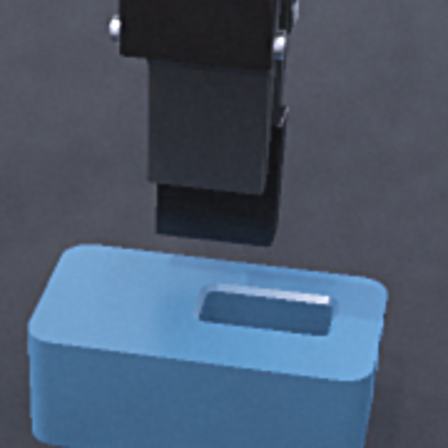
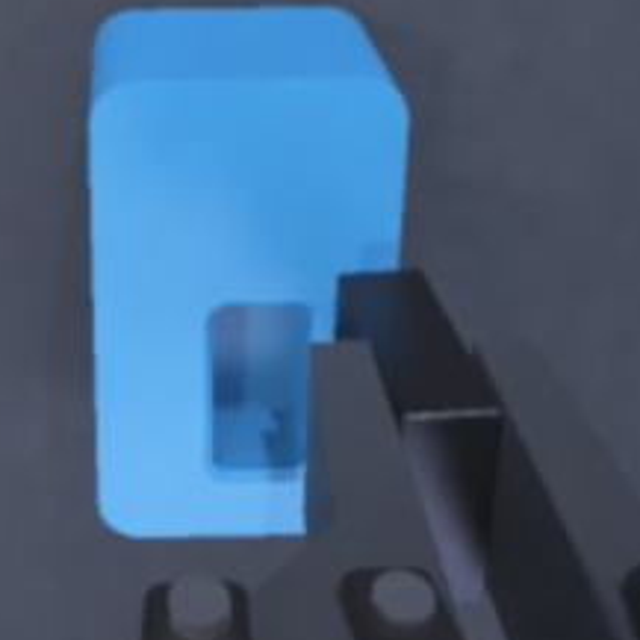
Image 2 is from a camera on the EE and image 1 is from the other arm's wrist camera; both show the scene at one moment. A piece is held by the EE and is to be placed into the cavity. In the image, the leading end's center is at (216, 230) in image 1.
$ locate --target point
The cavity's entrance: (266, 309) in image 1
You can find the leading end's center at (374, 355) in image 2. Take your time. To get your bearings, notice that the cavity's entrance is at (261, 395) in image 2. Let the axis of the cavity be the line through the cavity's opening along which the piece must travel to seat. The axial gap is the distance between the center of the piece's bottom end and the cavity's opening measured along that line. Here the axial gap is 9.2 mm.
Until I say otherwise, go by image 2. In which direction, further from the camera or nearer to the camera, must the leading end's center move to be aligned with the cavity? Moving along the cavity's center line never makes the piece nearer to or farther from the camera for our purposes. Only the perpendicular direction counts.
Further
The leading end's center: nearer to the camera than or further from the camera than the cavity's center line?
Nearer
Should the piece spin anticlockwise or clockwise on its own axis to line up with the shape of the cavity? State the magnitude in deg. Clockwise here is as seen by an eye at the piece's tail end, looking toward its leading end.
0 degrees
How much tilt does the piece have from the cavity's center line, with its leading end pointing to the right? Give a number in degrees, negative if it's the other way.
-3
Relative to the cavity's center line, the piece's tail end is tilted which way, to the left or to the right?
Right
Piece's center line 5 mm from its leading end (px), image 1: (218, 207)
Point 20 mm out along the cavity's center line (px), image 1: (274, 217)
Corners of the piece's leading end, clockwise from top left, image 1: (164, 213), (278, 226), (271, 248), (154, 235)
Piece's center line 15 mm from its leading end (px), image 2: (412, 443)
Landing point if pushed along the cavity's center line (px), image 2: (358, 310)
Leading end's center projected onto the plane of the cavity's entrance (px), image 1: (214, 270)
